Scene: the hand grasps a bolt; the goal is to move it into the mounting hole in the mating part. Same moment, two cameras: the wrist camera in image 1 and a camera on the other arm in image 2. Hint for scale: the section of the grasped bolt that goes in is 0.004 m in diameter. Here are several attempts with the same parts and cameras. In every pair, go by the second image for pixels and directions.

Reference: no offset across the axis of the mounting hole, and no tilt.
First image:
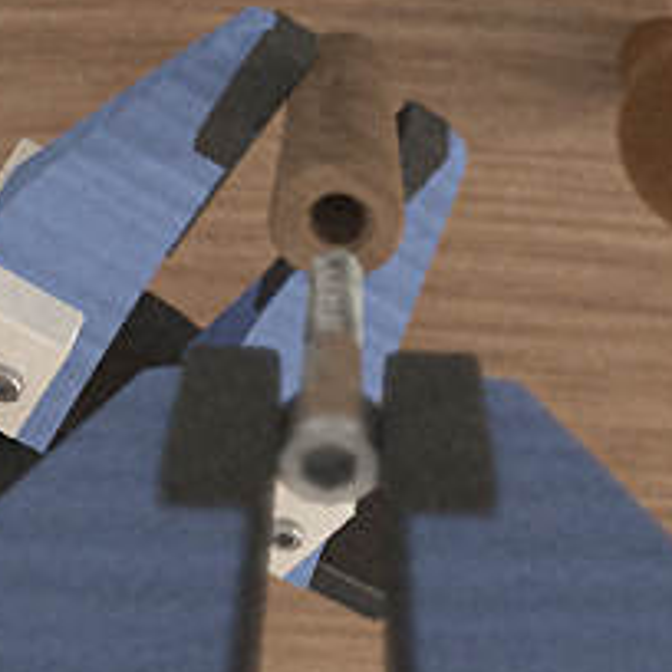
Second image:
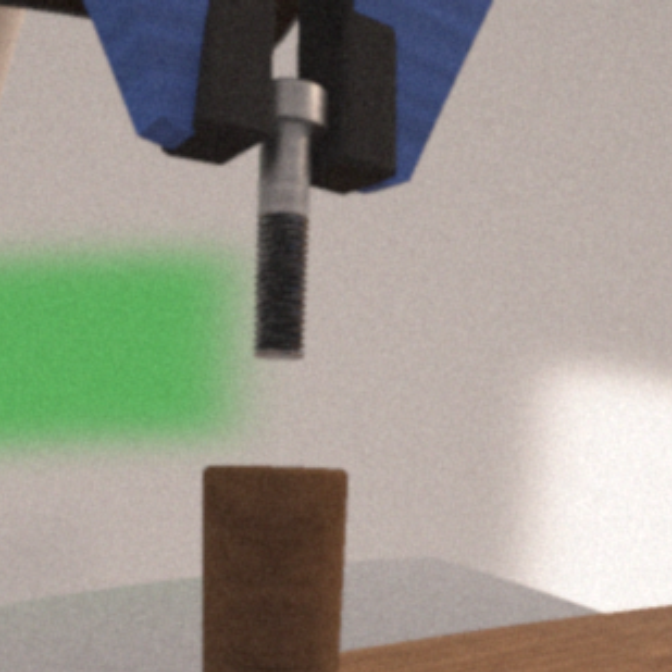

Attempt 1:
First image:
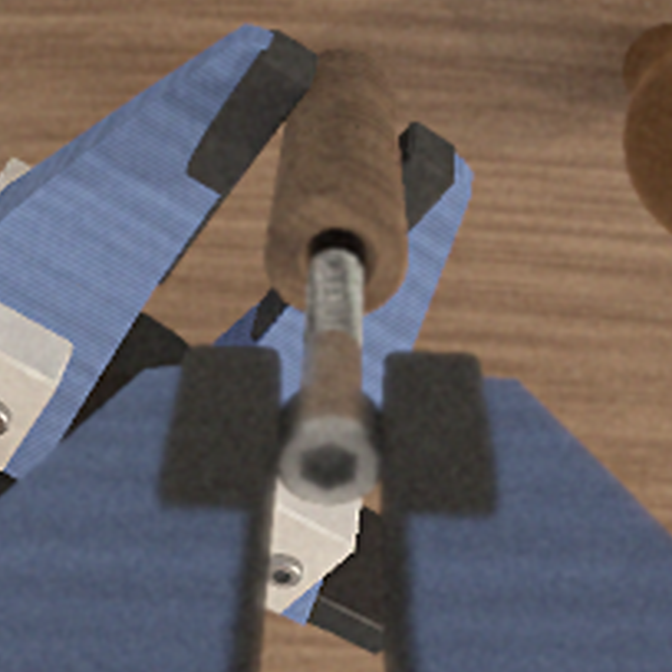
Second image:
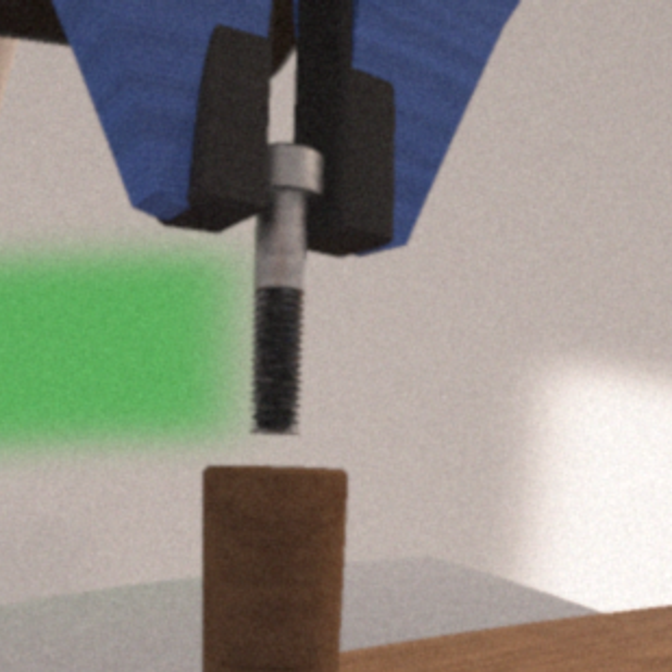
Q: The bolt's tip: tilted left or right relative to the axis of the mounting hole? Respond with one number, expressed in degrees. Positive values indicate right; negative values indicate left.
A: 0
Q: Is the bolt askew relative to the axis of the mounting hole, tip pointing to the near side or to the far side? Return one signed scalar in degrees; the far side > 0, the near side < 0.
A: 0
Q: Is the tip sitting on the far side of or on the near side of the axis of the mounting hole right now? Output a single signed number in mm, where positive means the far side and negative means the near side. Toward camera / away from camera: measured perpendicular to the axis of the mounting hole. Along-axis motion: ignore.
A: 0.2
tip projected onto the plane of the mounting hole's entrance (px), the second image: (273, 466)

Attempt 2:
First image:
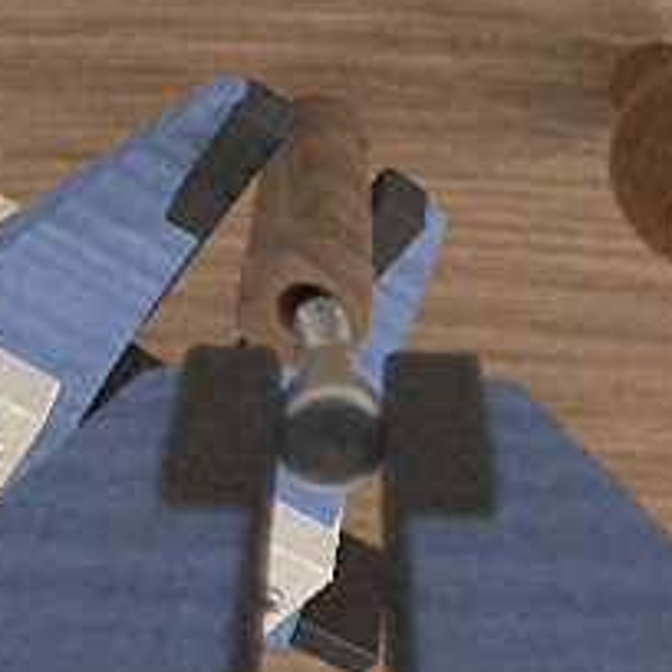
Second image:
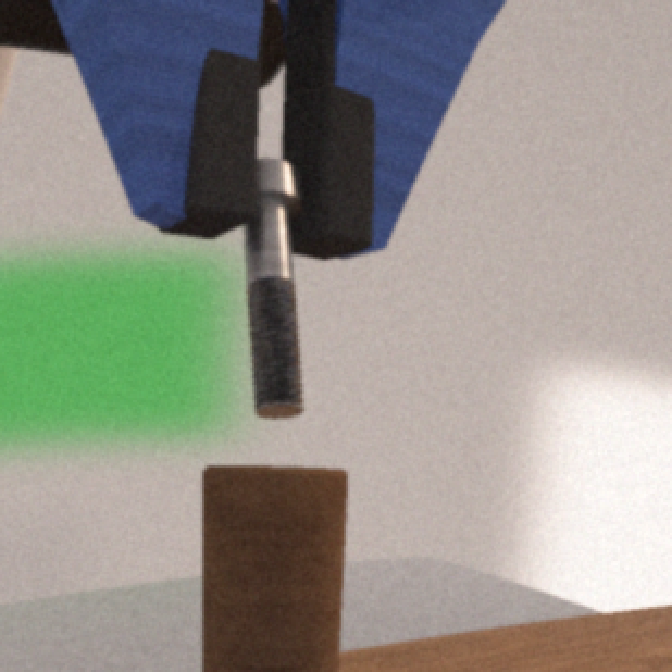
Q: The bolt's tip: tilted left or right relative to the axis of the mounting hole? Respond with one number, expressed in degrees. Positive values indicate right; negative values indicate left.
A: 5
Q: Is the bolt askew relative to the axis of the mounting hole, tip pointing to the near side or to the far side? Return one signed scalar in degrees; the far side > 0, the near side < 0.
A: -13
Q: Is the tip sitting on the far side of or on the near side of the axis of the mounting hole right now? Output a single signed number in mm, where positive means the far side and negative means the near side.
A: 2.2
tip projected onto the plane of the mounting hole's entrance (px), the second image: (278, 466)

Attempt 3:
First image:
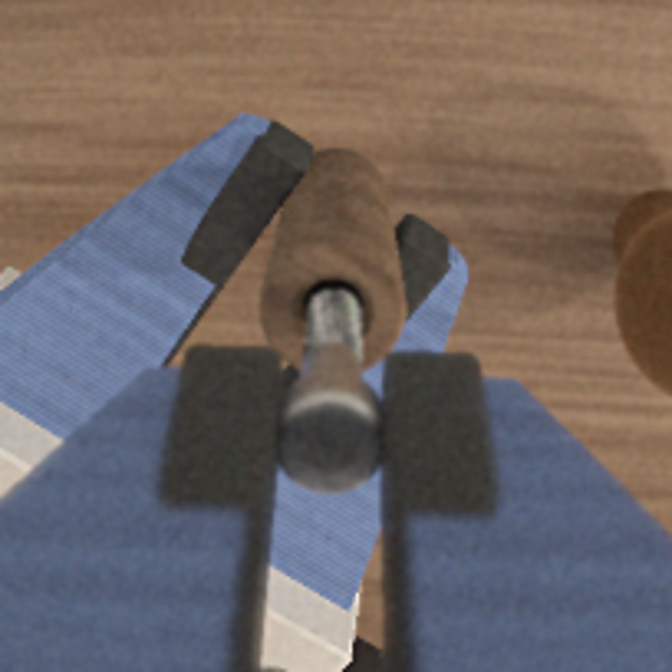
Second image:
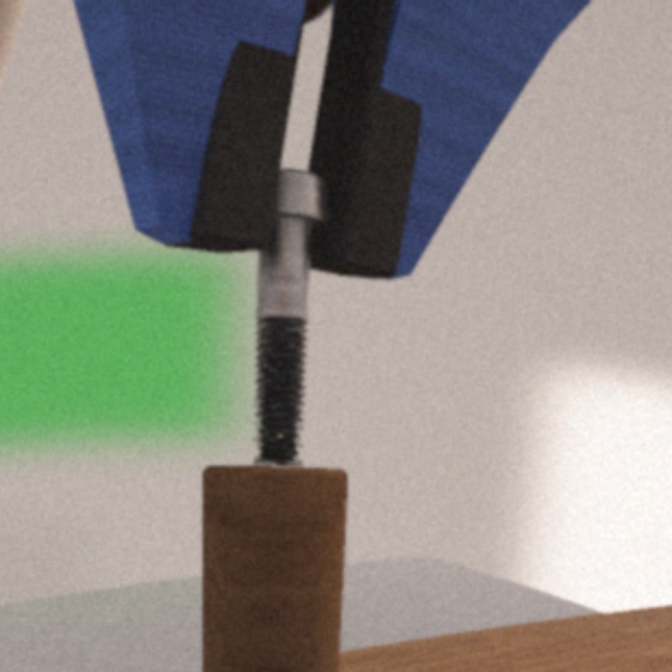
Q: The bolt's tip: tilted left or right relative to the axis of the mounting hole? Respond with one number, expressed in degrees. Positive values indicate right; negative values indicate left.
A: 0
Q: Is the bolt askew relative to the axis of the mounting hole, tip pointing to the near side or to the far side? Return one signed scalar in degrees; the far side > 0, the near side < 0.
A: 0
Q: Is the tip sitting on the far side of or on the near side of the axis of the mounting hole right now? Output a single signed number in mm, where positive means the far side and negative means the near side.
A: 0.0
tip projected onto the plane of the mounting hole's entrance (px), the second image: (277, 466)

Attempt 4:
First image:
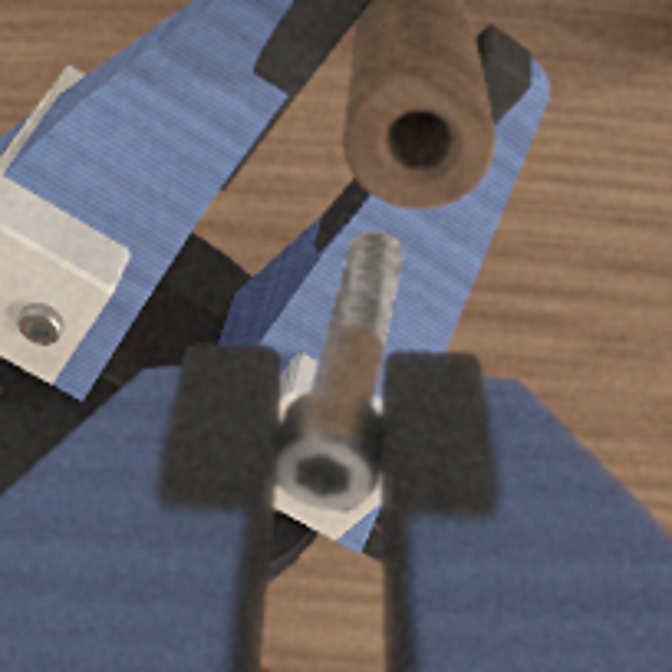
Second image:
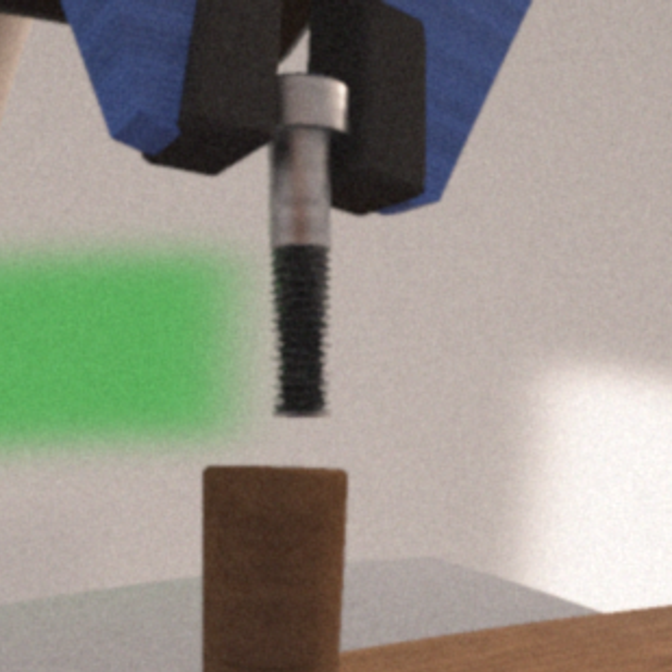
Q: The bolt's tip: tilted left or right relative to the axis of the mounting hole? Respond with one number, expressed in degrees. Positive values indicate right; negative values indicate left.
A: 2
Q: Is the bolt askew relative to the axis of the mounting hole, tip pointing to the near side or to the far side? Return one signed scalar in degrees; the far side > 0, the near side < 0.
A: 8
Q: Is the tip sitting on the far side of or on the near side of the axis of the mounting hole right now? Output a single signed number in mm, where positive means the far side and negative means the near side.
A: -7.4
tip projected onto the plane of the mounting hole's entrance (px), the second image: (299, 468)

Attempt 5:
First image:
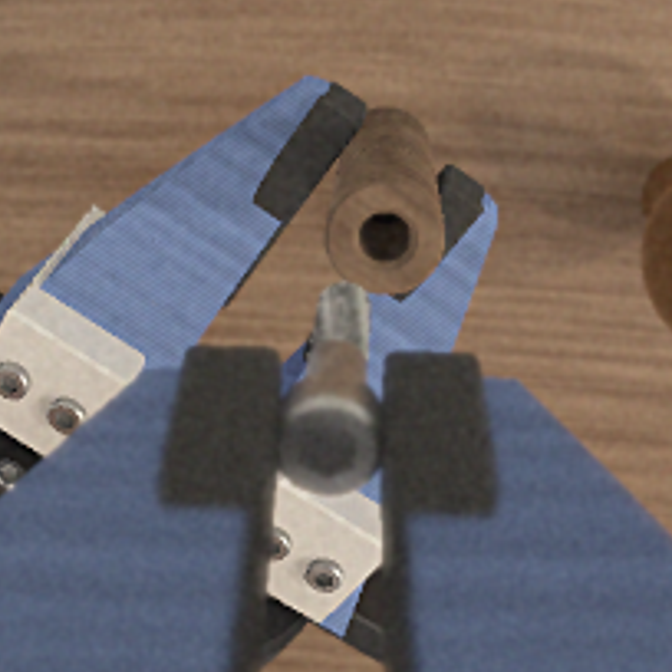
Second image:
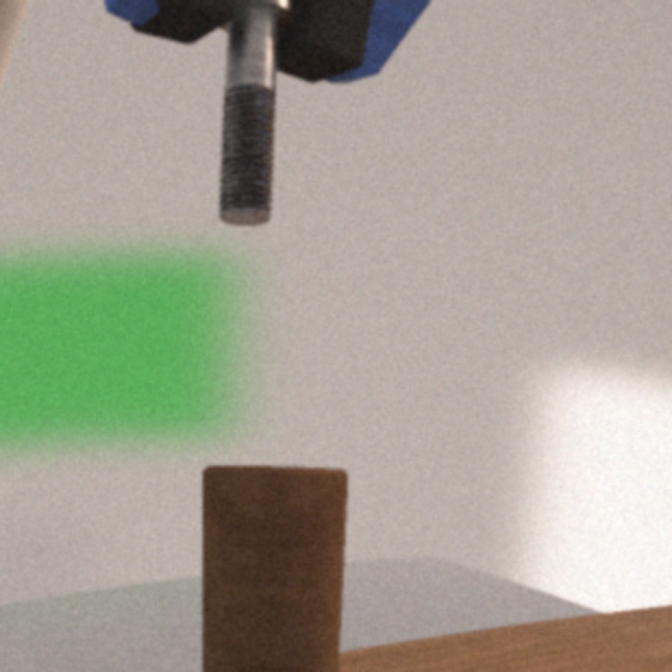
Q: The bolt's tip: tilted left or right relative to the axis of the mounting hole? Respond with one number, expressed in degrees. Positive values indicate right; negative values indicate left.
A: 0
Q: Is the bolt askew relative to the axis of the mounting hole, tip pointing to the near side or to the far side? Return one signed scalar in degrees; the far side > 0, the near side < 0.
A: 0
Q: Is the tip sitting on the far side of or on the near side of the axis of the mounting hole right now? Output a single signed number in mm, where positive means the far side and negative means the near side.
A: -1.0
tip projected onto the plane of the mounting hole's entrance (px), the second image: (238, 466)
